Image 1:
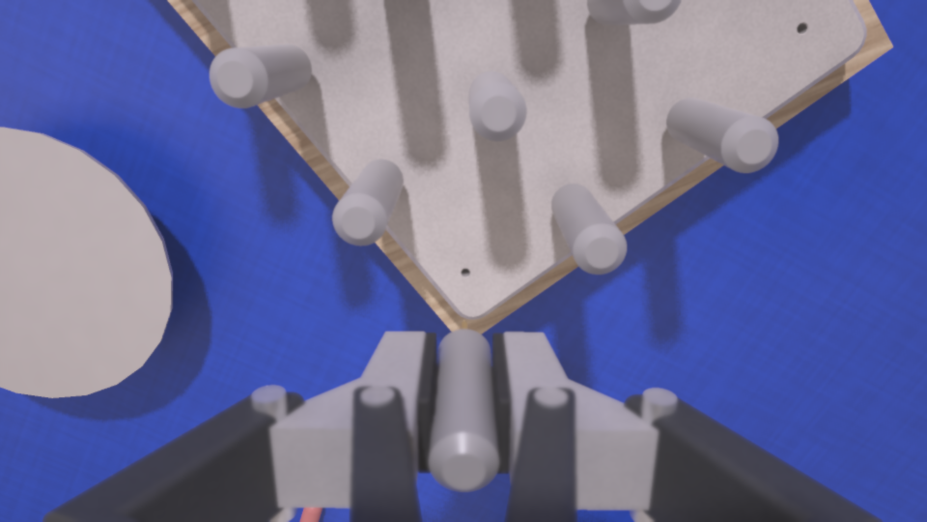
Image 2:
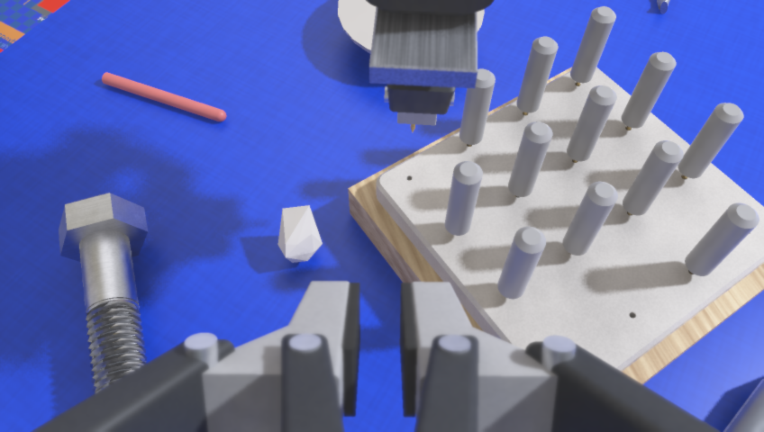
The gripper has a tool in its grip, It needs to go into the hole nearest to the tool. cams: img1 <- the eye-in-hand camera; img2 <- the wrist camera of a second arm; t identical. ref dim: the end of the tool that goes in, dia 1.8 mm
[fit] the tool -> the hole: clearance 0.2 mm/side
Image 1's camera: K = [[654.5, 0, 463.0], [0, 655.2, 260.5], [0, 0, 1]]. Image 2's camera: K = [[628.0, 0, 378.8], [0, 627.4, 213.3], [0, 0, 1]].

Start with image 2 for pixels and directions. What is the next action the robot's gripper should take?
It's lined up and straight, so slide it straight in.
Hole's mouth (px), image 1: (465,272)
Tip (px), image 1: (464,320)
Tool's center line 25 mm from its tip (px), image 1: (464,379)
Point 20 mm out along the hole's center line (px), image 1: (465,303)
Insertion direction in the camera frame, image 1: [0.00, -0.33, 0.94]
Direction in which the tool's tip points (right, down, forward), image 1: [0.00, -0.33, 0.94]
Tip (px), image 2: (412,132)
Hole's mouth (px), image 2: (409,177)
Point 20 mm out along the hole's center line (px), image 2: (411,148)
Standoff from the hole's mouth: 29.3 mm
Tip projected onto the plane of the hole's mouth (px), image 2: (409,177)
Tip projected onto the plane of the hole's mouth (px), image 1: (464,272)
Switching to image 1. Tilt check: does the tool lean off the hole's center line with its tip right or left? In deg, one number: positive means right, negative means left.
0
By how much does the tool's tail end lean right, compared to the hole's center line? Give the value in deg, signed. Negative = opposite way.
0
